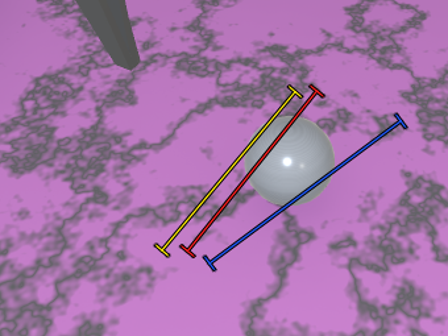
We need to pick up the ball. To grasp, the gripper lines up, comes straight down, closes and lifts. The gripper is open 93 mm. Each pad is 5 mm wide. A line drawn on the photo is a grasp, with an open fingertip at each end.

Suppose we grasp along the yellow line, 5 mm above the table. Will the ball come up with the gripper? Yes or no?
No
